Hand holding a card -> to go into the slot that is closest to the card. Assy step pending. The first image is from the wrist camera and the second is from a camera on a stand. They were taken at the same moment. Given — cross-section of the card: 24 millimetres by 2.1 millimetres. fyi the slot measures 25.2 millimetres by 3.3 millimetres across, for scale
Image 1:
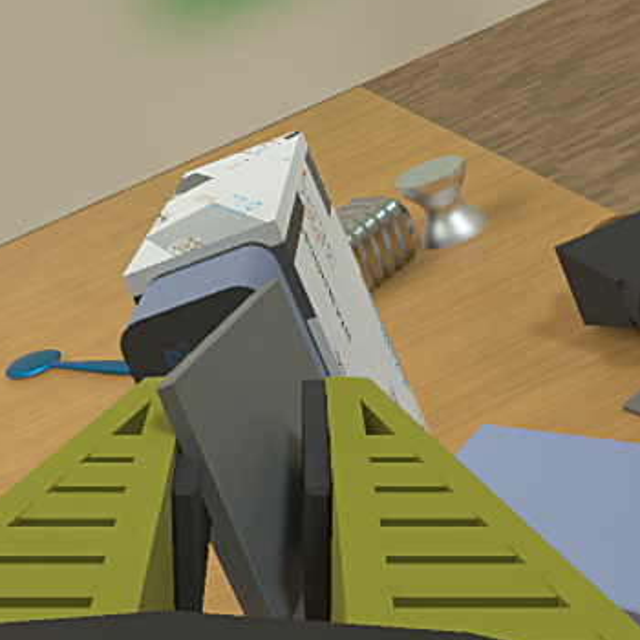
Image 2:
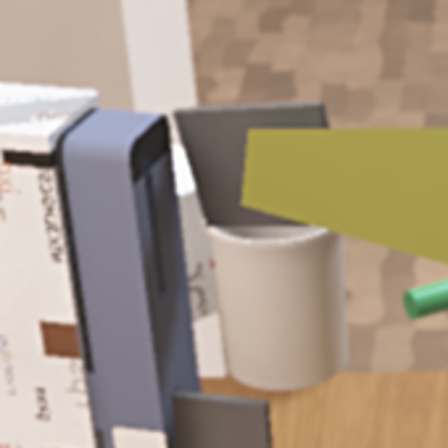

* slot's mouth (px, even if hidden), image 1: (231, 460)
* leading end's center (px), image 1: (311, 375)
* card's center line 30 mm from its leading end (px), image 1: (225, 501)
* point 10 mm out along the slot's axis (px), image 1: (219, 509)
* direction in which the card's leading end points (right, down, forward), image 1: [0.28, -0.09, 0.96]
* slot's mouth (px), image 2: (155, 236)
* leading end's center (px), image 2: (191, 168)
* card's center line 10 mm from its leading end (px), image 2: (235, 167)
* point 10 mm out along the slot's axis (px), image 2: (205, 240)
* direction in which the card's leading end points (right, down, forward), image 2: [-0.91, -0.03, 0.42]
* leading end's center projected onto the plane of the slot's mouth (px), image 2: (179, 167)
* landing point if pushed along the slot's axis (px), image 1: (312, 366)

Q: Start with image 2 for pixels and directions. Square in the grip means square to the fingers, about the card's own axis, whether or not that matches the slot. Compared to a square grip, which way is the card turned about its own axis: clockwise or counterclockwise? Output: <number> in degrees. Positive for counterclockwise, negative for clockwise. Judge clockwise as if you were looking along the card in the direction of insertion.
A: 24

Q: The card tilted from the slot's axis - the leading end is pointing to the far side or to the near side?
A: far side

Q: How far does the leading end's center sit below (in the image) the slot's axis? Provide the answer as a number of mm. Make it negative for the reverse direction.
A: -13.2

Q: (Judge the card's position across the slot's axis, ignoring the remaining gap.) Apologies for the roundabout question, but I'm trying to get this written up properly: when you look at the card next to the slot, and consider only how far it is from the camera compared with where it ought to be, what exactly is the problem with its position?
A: It's too far from the camera

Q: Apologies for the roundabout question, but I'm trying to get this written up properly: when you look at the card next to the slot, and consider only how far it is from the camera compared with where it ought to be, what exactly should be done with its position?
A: Move it closer to the camera

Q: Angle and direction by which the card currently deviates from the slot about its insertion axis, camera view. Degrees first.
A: 3° counterclockwise

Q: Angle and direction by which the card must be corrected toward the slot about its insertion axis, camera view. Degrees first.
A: 3° clockwise

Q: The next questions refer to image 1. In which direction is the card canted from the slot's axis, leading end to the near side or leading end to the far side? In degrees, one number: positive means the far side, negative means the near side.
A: 4

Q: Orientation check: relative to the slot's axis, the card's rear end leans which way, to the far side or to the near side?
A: near side

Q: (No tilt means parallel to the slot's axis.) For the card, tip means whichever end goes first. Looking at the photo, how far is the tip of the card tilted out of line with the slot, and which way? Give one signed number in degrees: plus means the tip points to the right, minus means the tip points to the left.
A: 12°
